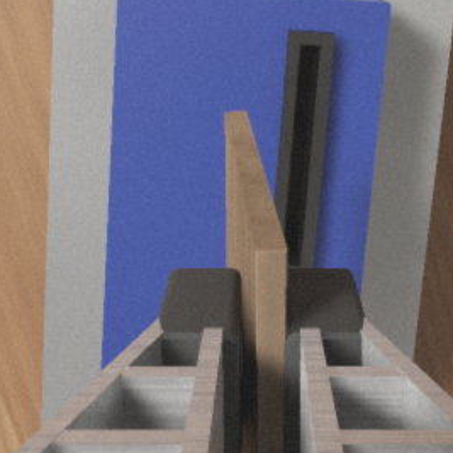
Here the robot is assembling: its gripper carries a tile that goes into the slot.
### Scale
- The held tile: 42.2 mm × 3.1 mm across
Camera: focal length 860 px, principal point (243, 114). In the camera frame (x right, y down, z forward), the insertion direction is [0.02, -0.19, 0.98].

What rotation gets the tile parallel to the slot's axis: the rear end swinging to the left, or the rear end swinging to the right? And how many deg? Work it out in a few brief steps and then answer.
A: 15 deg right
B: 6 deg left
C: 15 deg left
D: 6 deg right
Leading end at (236, 242)
30 mm back along its center line: (257, 356)
If it were straight, that would be at (230, 328)
The difference has a component of 25.2 px to the right
At about 8.41 px/mm, that's 25.2 / 8.41 = 3.0 mm
Its rear end leans asin(3.0 / 30) = 6° that way, so its leading end points to the left
Final answer: B
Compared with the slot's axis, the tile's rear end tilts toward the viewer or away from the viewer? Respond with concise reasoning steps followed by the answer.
Leading end at (236, 242)
30 mm back along its center line: (257, 356)
If it were straight, that would be at (230, 328)
The difference has a component of 30.5 px away from the viewer
At about 7.83 px/mm, that's 30.5 / 7.83 = 3.9 mm
Its rear end leans asin(3.9 / 30) = 7° that way, so its leading end points toward the viewer
Final answer: Away
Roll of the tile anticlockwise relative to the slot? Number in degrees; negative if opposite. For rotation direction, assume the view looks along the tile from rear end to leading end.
+5
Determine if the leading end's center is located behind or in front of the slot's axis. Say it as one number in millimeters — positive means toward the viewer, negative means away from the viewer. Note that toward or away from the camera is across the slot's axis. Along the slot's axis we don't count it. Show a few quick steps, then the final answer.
Leading end at (236, 242), slot at (300, 158)
Gap along the axis ≈ 31.9 mm
Pushed straight in, it lands at (240, 185)
Its miss has a component of 23.3 px away from the viewer
Scale that way ≈ 5.15 px/mm
Offset = 23.3 / 5.15 = 4.5 mm
Final answer: -4.5
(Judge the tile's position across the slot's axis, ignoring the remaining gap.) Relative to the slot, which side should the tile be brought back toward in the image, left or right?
Right
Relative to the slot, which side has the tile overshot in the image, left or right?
Left
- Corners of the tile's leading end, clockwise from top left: (224, 111), (246, 110), (247, 360), (227, 361)
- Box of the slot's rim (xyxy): [282, 44, 320, 267]
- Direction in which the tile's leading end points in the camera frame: [-0.09, -0.31, 0.95]
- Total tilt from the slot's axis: 9 deg
